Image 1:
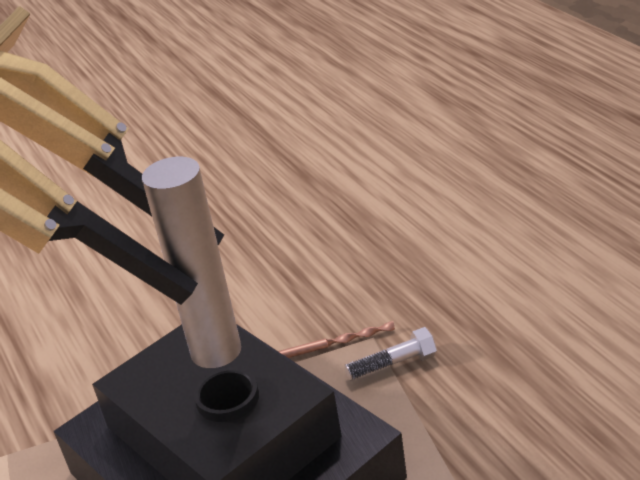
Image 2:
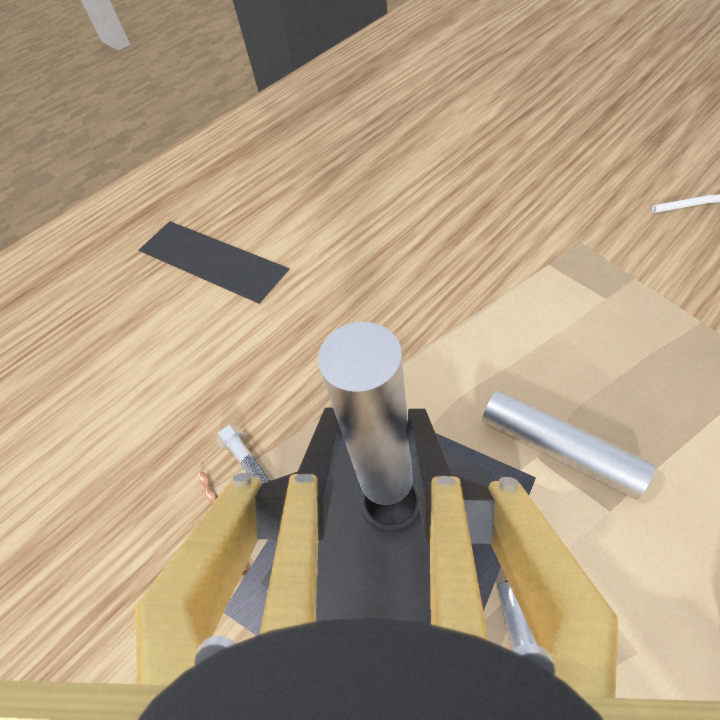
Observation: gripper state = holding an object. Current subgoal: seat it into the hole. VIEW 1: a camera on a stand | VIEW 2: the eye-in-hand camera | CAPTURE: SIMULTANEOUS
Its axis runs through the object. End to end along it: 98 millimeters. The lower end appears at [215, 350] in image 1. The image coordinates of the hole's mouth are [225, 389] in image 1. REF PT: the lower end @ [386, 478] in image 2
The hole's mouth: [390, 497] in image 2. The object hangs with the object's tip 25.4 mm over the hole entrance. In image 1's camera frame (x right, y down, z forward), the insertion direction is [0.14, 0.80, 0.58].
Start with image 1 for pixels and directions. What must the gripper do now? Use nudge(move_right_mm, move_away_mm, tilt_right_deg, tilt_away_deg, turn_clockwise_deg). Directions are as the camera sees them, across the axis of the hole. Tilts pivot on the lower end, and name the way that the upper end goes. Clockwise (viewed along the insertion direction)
nudge(-0.4, -0.1, 0, 0, 0)
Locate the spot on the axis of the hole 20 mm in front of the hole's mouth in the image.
[217, 359]
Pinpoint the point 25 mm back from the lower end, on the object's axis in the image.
[205, 308]
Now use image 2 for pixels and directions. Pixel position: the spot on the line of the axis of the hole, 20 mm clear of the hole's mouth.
[387, 483]
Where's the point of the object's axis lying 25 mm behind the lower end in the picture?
[381, 456]
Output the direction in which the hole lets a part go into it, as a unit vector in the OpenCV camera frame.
[0.11, 0.55, 0.83]
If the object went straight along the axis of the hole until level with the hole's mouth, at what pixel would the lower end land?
[389, 497]
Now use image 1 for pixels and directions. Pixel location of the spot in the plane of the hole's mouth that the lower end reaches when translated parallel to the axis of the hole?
[226, 389]
